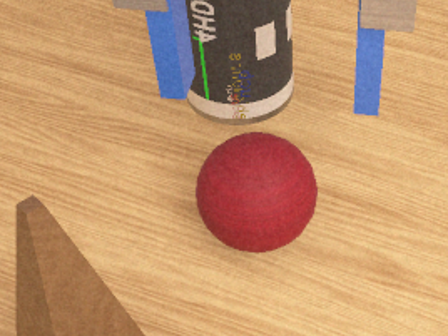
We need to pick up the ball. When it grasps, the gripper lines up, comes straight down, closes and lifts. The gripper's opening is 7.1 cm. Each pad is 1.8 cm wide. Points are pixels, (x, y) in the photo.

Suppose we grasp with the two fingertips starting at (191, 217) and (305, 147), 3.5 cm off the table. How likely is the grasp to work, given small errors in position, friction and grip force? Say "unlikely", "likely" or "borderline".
likely
